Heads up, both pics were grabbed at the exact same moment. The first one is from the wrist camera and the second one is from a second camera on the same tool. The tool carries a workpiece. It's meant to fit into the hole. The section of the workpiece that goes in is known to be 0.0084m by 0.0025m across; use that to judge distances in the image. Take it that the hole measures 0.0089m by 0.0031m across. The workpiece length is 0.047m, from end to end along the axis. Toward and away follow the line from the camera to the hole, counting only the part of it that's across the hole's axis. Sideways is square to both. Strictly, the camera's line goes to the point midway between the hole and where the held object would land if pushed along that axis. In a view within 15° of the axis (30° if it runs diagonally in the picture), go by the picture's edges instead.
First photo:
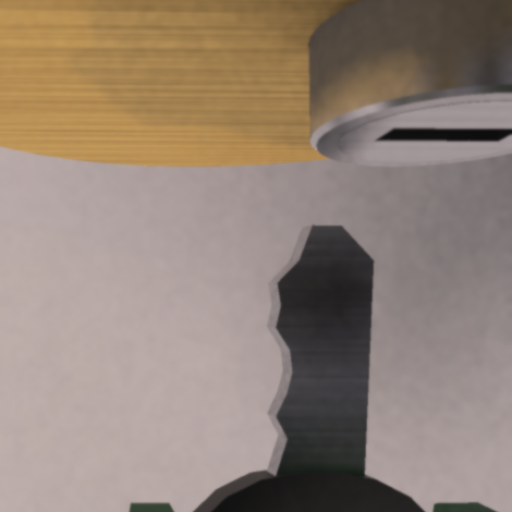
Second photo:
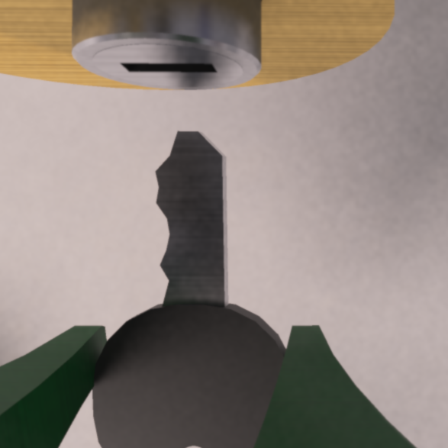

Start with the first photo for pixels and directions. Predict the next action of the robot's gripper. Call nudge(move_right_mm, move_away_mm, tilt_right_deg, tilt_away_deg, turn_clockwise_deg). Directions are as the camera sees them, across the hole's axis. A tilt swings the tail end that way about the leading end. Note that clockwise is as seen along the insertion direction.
nudge(9.1, -15.6, 3, -7, 1)
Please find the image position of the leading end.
(321, 226)
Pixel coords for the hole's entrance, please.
(447, 134)
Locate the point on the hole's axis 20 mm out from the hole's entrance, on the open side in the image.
(452, 421)
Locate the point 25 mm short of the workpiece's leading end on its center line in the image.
(311, 507)
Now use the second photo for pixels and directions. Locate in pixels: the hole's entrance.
(169, 67)
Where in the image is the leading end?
(190, 131)
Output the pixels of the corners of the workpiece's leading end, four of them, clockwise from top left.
(177, 131), (198, 131), (202, 132), (182, 132)
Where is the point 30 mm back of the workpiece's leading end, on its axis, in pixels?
(195, 366)
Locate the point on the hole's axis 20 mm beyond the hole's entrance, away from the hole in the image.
(167, 268)
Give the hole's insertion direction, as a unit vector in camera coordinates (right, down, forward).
[0.00, -1.00, 0.03]
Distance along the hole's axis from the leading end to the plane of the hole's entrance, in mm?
3 mm
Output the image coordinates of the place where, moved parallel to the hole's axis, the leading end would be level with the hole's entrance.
(190, 109)
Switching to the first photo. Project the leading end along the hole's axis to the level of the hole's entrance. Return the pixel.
(321, 194)
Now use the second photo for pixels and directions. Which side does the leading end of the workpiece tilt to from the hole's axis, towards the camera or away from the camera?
towards
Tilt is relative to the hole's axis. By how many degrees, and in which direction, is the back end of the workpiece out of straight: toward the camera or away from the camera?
7.3°, away from the camera
